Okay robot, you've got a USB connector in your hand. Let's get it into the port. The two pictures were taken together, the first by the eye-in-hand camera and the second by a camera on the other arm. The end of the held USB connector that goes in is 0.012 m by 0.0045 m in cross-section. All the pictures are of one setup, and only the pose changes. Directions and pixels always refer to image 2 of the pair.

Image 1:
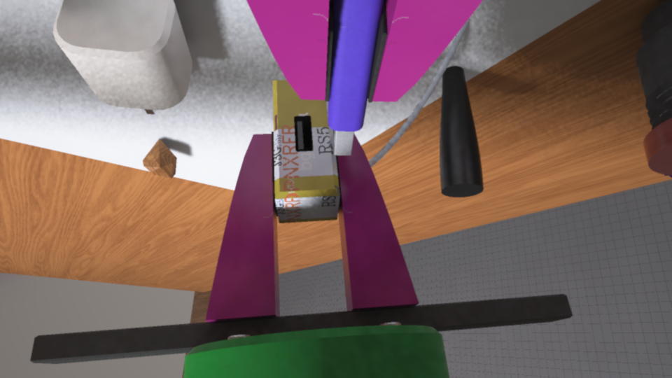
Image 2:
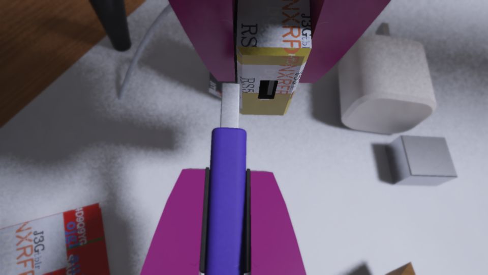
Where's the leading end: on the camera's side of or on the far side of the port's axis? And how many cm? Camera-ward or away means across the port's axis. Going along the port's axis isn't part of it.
Camera's side, 0.4 cm
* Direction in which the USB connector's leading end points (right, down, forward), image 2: [0.02, -0.96, 0.28]

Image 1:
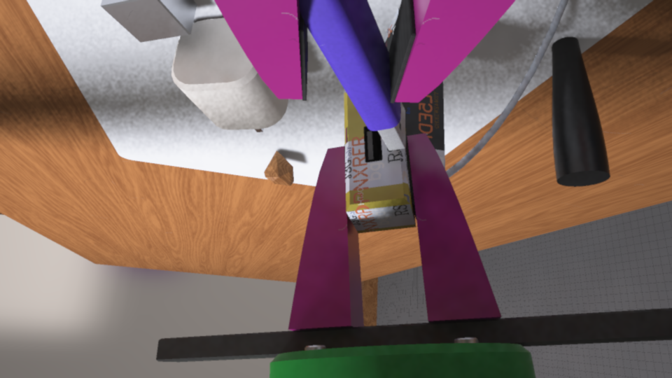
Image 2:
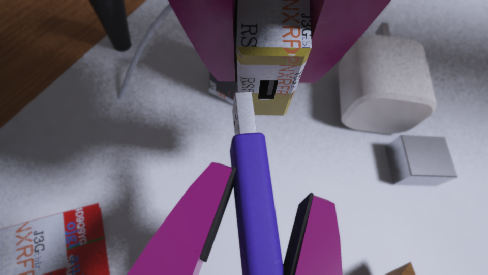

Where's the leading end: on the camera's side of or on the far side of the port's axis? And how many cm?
0.0 cm
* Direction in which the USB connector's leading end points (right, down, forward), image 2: [-0.11, -0.94, 0.32]
